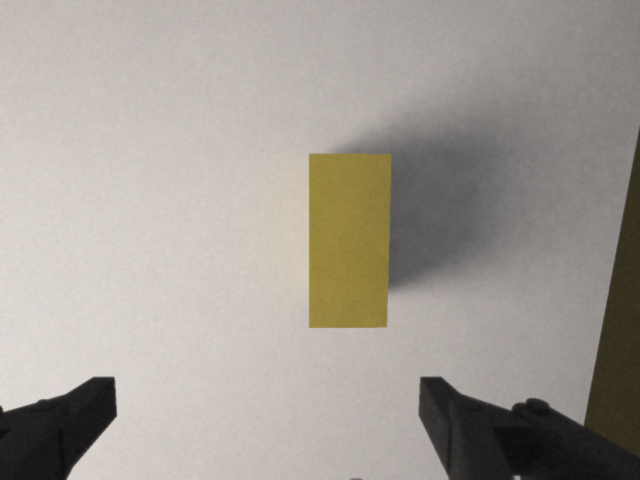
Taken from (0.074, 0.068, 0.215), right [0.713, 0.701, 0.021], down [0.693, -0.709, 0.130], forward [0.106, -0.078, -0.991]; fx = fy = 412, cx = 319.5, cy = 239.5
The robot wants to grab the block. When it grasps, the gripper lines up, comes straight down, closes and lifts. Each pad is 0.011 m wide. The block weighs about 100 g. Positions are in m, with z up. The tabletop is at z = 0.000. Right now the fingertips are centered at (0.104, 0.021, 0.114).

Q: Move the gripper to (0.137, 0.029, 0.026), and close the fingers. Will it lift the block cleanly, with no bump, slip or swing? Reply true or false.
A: false

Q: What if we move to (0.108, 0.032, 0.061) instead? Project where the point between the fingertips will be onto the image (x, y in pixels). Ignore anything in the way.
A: (307, 314)

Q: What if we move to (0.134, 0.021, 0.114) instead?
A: (347, 467)
